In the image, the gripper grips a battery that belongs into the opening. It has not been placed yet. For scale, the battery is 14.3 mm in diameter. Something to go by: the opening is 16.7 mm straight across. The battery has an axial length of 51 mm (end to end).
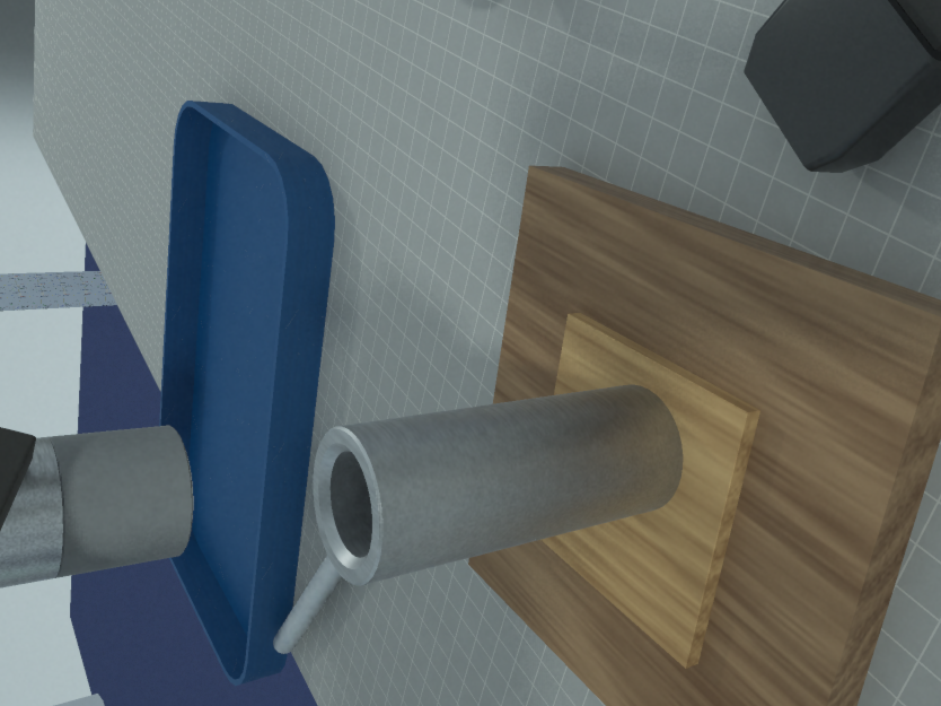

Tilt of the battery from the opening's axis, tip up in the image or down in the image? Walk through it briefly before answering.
Tip at (174, 489)
10 mm back along its center line: (76, 503)
If it were straight, that would be at (75, 506)
The difference has a component of 3.0 px up in the image
At about 9.72 px/mm, that's 3.0 / 9.72 = 0.3 mm
Its tail end leans asin(0.3 / 10) = 2° that way, so its tip points down in the image
Answer: Down
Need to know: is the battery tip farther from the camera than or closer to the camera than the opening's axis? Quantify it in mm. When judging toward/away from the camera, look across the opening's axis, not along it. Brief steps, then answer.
Tip at (174, 489), opening at (343, 505)
Gap along the axis ≈ 32.6 mm
Pushed straight in, it lands at (431, 446)
Its miss has a component of 94.5 px closer to the camera
Scale that way ≈ 3.1 px/mm
Offset = 94.5 / 3.1 = 30.5 mm
Answer: Closer, 30.5 mm
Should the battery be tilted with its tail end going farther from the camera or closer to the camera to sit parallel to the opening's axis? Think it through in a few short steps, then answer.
If it were straight, the battery would be seen about 76° from end-on
It's seen about 74° from end-on
Its tail end leans 76 - 74 = 2° closer to the camera, so its tip points farther from the camera
Answer: Farther
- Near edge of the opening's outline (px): (366, 502)
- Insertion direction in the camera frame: [0.81, -0.06, 0.59]
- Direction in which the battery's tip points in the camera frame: [0.79, -0.02, 0.61]
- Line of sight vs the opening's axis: 67°
